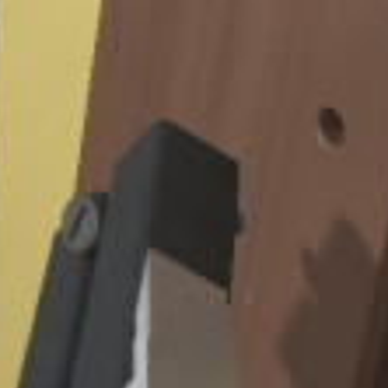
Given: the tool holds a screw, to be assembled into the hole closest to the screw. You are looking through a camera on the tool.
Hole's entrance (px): (329, 128)
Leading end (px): (236, 222)
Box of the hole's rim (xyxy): [317, 109, 342, 147]
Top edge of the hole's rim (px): (324, 109)
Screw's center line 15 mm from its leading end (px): (138, 223)
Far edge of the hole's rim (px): (318, 132)
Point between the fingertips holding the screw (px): (145, 201)
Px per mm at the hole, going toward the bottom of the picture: 9.0
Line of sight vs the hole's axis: 52°
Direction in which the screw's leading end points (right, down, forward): [0.64, 0.20, 0.74]
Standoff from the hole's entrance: 9.2 mm
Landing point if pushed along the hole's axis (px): (300, 203)
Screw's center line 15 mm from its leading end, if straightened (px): (122, 258)
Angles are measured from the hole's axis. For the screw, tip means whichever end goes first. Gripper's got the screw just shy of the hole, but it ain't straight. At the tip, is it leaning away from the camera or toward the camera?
Away
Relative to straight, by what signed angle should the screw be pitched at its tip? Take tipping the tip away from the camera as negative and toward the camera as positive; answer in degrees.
+14°
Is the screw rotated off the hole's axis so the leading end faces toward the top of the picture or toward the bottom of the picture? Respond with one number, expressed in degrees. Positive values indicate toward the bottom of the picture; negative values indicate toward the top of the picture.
12
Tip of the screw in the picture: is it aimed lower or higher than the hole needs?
lower
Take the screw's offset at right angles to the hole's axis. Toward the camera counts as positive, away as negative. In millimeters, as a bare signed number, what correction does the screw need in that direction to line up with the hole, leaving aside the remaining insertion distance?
9.1
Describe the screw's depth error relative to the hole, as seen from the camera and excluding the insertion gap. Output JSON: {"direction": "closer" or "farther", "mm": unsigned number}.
{"direction": "farther", "mm": 9.1}
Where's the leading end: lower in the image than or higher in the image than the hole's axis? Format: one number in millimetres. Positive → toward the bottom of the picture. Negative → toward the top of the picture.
7.1
